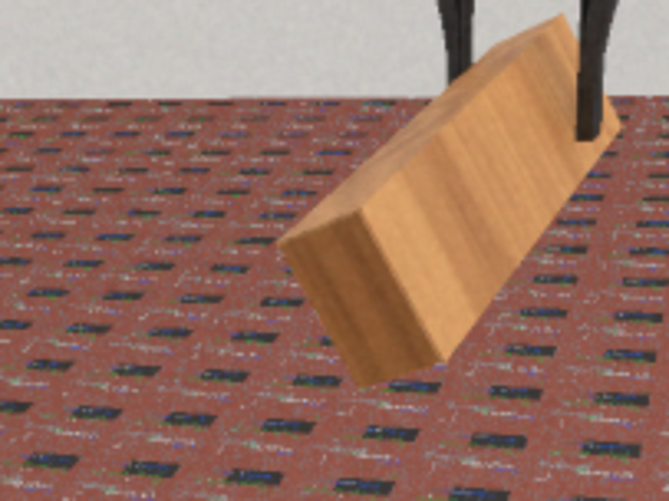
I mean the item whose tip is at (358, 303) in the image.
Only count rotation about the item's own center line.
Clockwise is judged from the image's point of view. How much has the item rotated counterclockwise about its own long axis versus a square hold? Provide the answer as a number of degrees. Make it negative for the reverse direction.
25
